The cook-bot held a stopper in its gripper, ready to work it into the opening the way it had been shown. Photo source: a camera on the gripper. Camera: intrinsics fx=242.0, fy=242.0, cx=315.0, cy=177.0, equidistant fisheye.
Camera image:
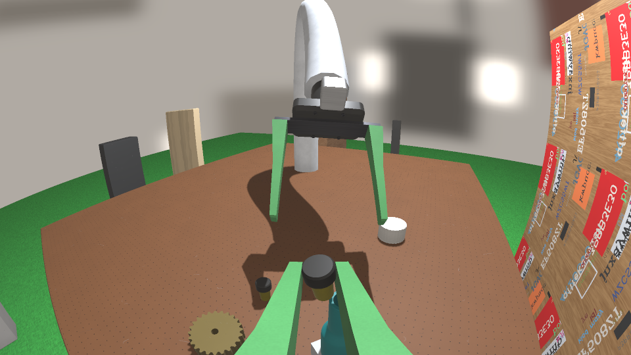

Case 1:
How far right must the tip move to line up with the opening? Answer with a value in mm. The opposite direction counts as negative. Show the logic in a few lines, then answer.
Tip at [324, 292], opening at [344, 299]
Gap along the axis ≈ 3.1 mm
Pushed straight in, it lands at [323, 296]
Its miss has a component of 20.8 px left
Scale that way ≈ 1.83 px/mm
Offset = 20.8 / 1.83 = 11.4 mm
So: 11.4

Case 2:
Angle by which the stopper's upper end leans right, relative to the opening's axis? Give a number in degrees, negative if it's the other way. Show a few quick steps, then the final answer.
Tip at [324, 292]
20 mm back along its center line: [318, 270]
If it were straight, that would be at [324, 265]
The difference has a component of 5.3 px left
At about 2.03 px/mm, that's 5.3 / 2.03 = 2.6 mm
Its upper end leans asin(2.6 / 20) = 7° that way, so its tip points right
So: -7

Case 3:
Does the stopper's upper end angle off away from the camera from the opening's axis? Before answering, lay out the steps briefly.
Tip at [324, 292]
20 mm back along its center line: [318, 270]
If it were straight, that would be at [324, 265]
The difference has a component of 4.6 px towards the camera
At about 1.28 px/mm, that's 4.6 / 1.28 = 3.6 mm
Its upper end leans asin(3.6 / 20) = 10° that way, so its tip points away from the camera
So: no

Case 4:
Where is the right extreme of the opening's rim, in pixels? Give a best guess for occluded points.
[355, 300]

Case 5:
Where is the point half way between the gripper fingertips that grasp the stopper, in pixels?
[318, 271]

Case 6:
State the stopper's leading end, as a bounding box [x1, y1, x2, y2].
[314, 285, 333, 301]
